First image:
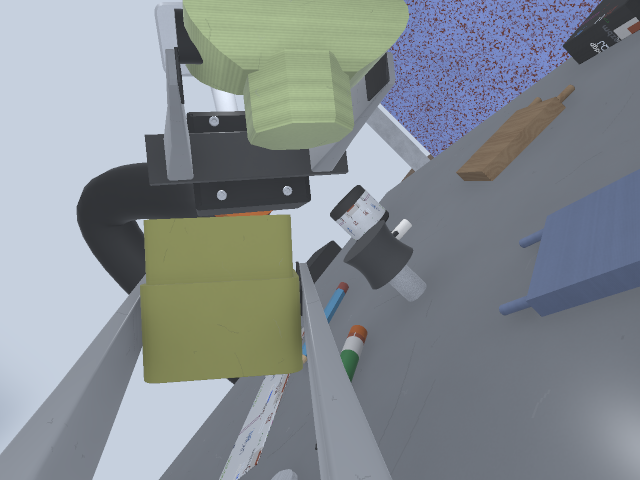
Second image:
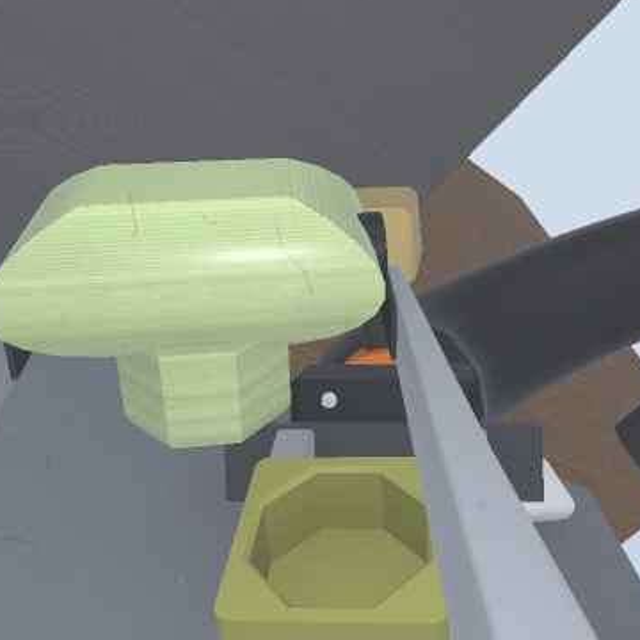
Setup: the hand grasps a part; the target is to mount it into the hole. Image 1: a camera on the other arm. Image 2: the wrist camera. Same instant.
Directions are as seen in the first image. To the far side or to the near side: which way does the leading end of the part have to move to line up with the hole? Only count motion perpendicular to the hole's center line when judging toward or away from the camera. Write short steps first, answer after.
The first image: leading end at (301, 137), hole at (226, 220)
The second image: leading end at (211, 395), hole at (340, 529)
Let g be the gap along the axis, d the offset away from the first image's camera, and s the offset to the right in the first image
s ≈ 22.6 mm
In the first image it looks 22.8 mm out along the axis: 1.0 g - 0.06 d = 22.8
In the second image it looks 24.9 mm out along the axis: 0.71 g - 0.7 d + 0.1 s = 24.9
Solving: g = 22.2 mm, d = -9.8 mm
Answer: far side
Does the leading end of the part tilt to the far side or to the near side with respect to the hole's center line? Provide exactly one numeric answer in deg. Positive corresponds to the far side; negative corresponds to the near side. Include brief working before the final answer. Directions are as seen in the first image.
Leading end at (301, 137)
30 mm back along its center line: (289, 32)
If it were straight, that would be at (296, 31)
The difference has a component of 1.3 px to the far side
At about 1.76 px/mm, that's 1.3 / 1.76 = 0.7 mm
Its tail end leans asin(0.7 / 30) = 1° that way, so its leading end points to the near side
Answer: -1
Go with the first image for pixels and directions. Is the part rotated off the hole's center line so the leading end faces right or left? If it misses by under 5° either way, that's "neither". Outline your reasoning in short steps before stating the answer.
Leading end at (301, 137)
30 mm back along its center line: (289, 32)
If it were straight, that would be at (296, 31)
The difference has a component of 6.3 px left
At about 3.53 px/mm, that's 6.3 / 3.53 = 1.8 mm
Its tail end leans asin(1.8 / 30) = 3° that way, so its leading end points right
Answer: neither
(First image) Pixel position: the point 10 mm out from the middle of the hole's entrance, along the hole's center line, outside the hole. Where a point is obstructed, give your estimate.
(224, 187)
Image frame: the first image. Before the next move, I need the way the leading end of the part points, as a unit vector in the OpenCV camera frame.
[0.11, 0.99, -0.02]
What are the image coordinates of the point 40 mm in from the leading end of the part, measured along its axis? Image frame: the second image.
(191, 190)
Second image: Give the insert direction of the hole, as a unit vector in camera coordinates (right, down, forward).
[0.05, 0.92, 0.38]
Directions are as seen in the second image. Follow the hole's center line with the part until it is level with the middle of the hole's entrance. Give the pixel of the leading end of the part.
(227, 490)
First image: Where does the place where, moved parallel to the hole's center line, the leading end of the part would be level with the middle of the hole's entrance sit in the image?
(304, 215)
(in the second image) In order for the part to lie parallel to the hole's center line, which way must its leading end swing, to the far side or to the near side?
near side
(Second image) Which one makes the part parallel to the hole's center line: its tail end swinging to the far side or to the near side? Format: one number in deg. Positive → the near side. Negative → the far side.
-2
